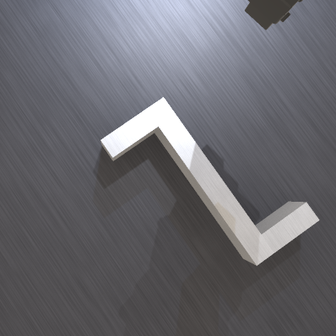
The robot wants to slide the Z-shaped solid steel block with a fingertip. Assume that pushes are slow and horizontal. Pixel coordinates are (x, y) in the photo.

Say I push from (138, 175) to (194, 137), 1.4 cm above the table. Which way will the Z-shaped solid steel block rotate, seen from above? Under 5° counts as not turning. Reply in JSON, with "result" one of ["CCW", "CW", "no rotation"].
{"result": "CW"}

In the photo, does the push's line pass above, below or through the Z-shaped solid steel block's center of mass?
Above it

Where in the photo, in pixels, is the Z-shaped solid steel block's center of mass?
(204, 180)

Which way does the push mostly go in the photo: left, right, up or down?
right
